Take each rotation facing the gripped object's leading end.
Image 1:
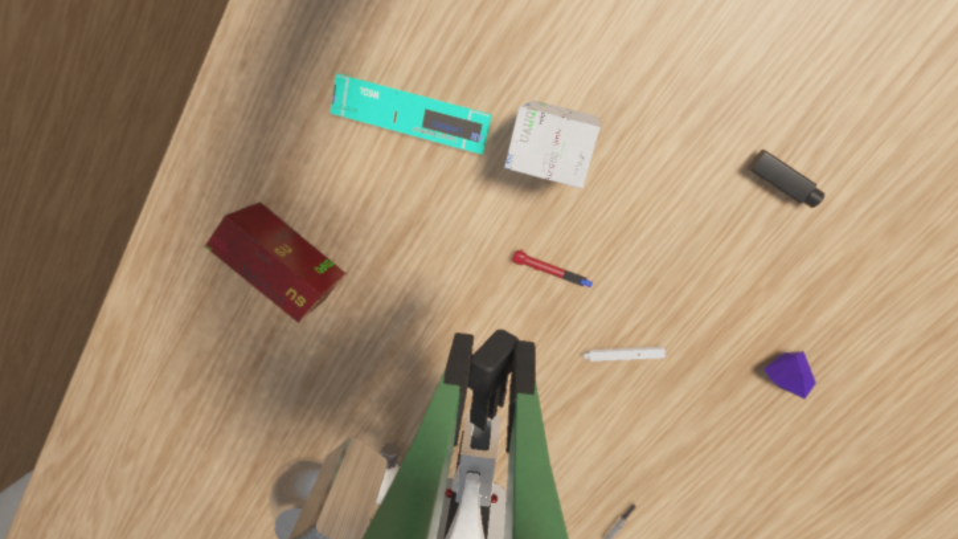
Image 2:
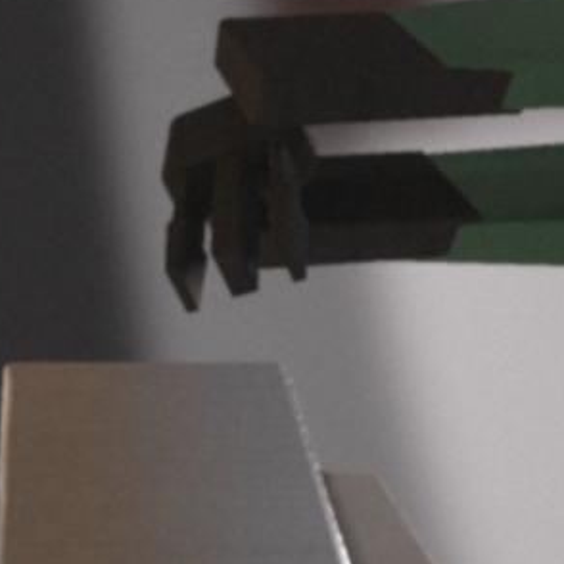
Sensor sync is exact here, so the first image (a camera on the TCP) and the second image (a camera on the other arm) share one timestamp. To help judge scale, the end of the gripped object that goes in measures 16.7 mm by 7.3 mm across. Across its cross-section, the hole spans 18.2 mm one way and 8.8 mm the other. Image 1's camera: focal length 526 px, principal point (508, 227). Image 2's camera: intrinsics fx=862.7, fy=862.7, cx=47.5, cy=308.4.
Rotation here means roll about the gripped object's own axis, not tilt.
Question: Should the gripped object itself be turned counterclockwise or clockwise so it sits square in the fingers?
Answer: Clockwise

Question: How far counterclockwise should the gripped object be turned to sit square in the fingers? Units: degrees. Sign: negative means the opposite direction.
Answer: -29
